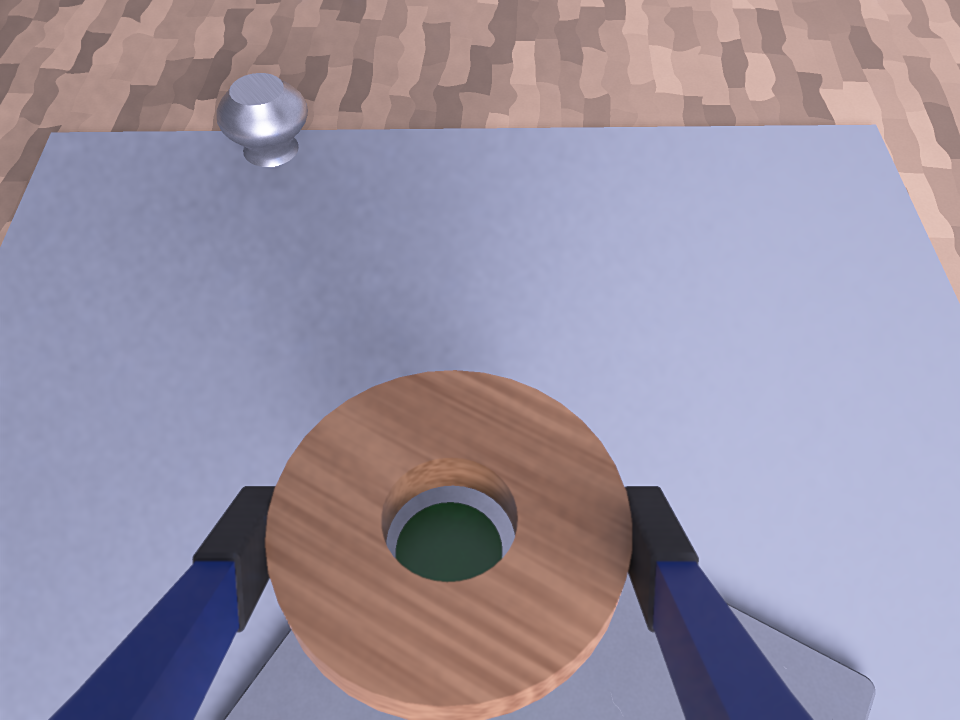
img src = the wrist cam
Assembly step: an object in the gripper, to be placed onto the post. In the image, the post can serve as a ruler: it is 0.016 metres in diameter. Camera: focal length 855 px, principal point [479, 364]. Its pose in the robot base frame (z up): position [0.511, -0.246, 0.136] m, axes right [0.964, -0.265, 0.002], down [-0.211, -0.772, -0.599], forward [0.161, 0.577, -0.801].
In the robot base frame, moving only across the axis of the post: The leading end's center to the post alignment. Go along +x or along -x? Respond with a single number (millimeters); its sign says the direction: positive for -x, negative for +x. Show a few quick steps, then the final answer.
Move right ≈ -0.3 mm, along [0.98, -0.19, 0.00]
Move farther from the camera ≈ -0.4 mm, along [0.19, 0.98, 0.00]
x: -0.3 × 0.98 + -0.4 × 0.19 = -0.4 mm
=> 0.4
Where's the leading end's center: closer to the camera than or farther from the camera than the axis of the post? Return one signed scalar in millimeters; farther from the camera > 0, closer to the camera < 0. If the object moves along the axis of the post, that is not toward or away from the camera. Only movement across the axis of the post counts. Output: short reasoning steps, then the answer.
Leading end at [450, 543], post at [449, 550]
Gap along the axis ≈ 1.5 mm
Pushed straight on, it lands at [451, 547]
Its miss has a component of 2.5 px farther from the camera
Scale that way ≈ 6.24 px/mm
Offset = 2.5 / 6.24 = 0.4 mm
=> 0.4
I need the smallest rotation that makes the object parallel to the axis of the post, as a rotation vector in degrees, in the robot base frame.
[0, 0, 0]
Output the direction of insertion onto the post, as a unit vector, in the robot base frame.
[0.00, 0.00, -1.00]
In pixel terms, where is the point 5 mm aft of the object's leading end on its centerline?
[450, 528]
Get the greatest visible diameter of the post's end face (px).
107
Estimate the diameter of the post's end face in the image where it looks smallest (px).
99
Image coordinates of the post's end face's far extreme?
[446, 502]
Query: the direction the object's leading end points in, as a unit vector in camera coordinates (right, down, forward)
[0.00, 0.60, 0.80]
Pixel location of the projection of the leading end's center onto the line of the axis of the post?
[448, 545]
